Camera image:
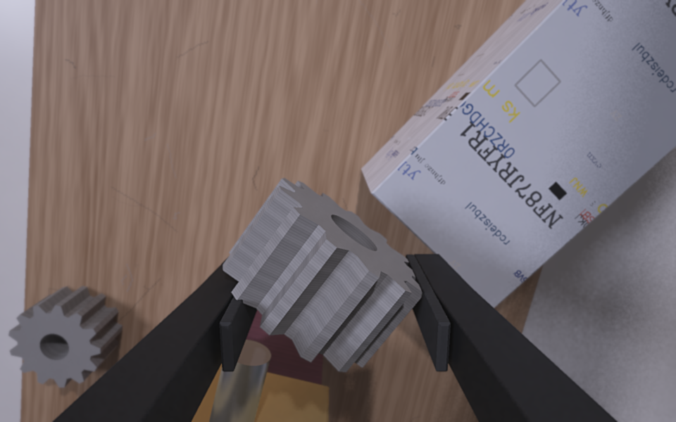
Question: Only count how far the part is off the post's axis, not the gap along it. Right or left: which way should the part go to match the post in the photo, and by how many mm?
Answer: Left, 9.1 mm

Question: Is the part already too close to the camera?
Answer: Yes

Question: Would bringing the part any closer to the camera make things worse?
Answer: Yes

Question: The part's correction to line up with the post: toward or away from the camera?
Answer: Away

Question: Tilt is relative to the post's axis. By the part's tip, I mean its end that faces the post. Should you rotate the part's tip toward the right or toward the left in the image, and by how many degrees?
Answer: Toward the right, 21.3°

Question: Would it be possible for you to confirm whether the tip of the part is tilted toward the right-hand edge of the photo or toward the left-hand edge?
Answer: It is tilted toward the left-hand edge.
